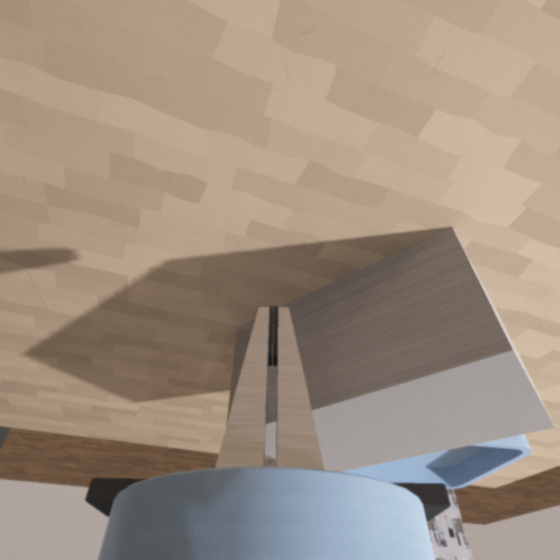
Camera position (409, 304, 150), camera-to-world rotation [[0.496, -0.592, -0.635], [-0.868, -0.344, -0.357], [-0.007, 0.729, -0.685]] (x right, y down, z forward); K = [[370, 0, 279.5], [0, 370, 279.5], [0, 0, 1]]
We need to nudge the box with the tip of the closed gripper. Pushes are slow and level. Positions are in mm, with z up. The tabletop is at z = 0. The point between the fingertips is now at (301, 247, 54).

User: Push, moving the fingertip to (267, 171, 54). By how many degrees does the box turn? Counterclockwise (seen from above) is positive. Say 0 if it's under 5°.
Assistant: 0
